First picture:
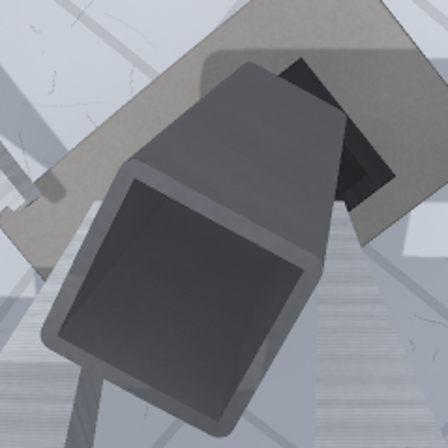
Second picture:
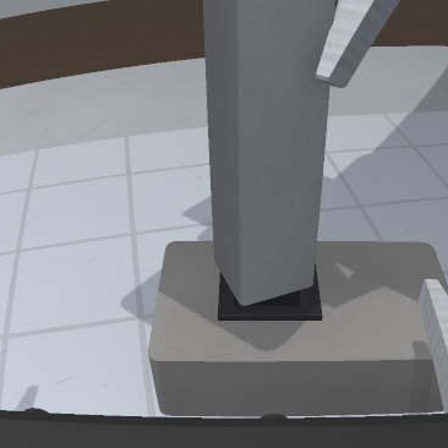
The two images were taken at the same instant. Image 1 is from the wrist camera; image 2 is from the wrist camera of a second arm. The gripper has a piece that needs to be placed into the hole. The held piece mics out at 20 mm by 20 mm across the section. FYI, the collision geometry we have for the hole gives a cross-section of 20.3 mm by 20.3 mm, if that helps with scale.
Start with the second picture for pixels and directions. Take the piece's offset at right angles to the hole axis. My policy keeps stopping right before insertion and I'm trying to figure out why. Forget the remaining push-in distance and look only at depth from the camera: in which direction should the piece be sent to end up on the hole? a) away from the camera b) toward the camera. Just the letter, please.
a
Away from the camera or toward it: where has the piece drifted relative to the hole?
Toward it
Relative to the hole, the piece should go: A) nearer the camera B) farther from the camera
B
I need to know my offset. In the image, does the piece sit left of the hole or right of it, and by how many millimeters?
Left of it, 1.7 mm
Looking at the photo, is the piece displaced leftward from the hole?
Yes
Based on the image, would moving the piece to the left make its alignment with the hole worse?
Yes
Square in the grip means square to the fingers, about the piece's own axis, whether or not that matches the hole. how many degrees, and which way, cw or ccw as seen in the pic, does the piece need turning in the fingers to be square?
29° ccw
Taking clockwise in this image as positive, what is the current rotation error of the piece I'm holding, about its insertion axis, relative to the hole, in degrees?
-23°
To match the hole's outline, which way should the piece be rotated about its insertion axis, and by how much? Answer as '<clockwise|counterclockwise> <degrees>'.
clockwise 23
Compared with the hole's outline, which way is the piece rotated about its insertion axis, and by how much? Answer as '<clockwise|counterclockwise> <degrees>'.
counterclockwise 23
